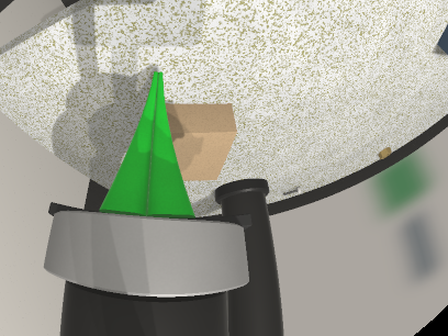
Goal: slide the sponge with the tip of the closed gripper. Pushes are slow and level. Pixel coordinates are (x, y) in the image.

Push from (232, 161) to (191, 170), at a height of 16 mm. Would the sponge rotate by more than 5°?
Yes.
